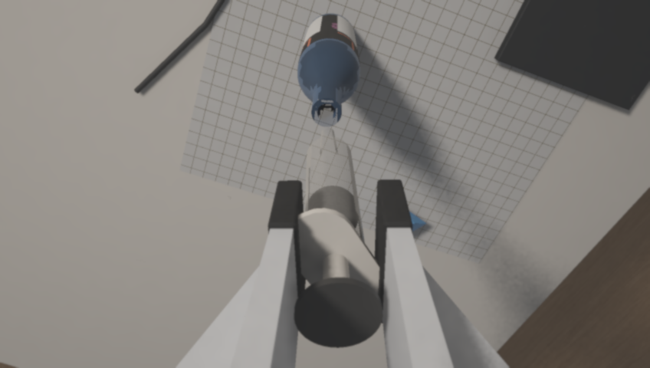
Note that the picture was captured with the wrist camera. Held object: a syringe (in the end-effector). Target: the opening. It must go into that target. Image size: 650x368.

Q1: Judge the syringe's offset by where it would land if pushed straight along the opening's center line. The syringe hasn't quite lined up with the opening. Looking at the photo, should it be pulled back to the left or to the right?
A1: It should be pulled back to the left.
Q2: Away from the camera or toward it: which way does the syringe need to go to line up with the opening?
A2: toward
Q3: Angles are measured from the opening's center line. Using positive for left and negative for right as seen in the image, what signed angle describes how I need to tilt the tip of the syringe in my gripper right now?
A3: -2.4°
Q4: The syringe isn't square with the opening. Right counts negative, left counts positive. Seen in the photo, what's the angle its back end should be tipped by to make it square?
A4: 2.4°
